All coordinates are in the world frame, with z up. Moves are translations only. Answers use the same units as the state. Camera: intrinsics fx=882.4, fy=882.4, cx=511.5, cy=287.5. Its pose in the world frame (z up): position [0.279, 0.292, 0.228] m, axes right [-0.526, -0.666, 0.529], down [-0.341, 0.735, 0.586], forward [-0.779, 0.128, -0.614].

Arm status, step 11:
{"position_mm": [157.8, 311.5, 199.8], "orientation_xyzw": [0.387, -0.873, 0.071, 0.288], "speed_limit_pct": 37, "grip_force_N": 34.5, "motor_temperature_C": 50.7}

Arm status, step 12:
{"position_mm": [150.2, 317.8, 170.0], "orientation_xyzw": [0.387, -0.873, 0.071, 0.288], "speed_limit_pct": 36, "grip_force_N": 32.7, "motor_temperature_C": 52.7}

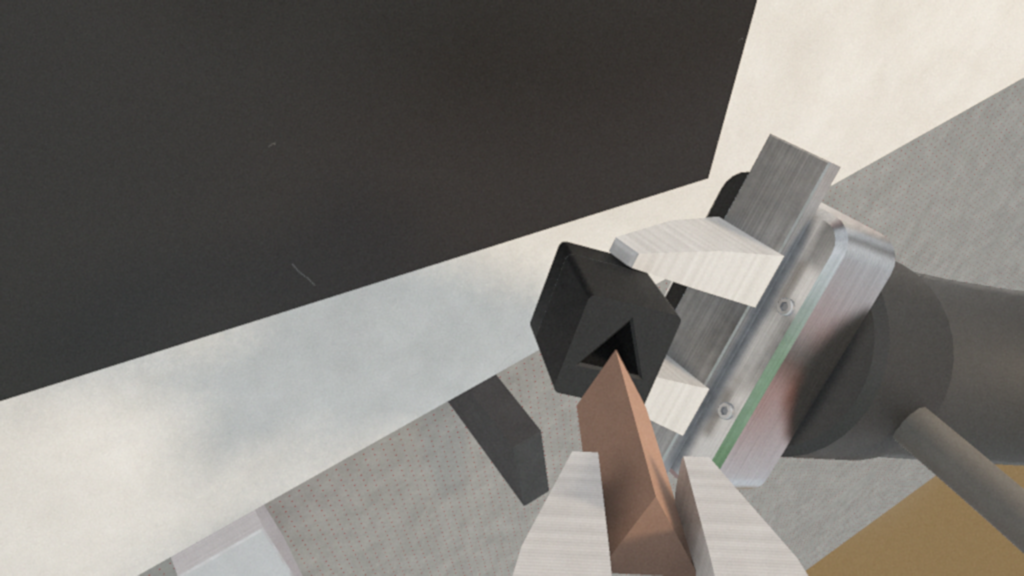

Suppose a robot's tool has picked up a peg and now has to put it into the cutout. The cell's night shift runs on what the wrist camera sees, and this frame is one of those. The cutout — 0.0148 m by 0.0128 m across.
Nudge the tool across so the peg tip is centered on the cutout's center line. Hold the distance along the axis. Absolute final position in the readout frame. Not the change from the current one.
[142.6, 316.6, 174.3]
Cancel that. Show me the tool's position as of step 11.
[157.8, 311.5, 199.8]
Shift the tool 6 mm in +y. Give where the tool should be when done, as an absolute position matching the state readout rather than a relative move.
[150.2, 323.8, 170.0]
